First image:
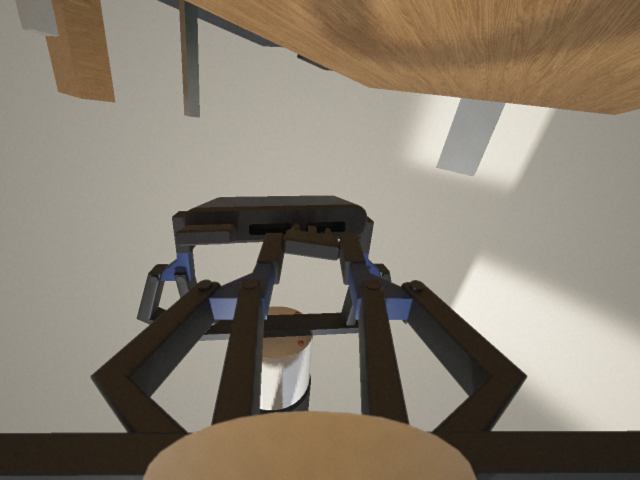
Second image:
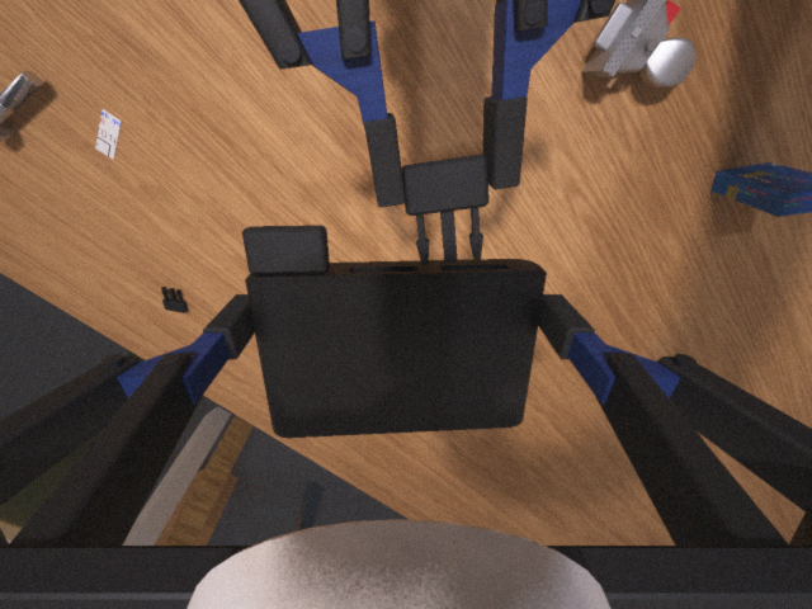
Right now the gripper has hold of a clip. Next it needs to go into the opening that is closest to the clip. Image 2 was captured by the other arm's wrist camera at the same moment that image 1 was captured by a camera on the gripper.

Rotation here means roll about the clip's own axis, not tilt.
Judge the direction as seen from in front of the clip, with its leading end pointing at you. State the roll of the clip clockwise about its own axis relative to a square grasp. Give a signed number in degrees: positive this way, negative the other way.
-9
